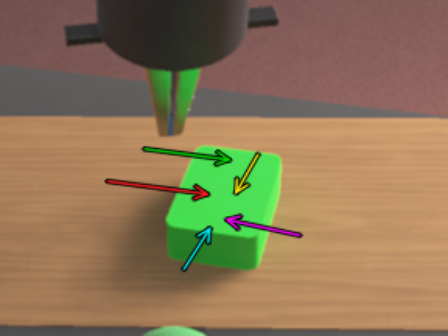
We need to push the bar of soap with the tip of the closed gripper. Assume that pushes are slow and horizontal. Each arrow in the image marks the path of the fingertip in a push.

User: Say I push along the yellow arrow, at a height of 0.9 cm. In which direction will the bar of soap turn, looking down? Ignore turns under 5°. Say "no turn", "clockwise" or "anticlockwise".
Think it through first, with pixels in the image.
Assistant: The push goes from [258, 154] to [236, 192].
In the image, it goes mostly down.
The center of mass is at [225, 204]. Projected to the push's height, it's at [225, 209].
The push's line passes through the center of mass.
Pushing down, through the center of mass, slides it with almost no turn.
Answer: no turn
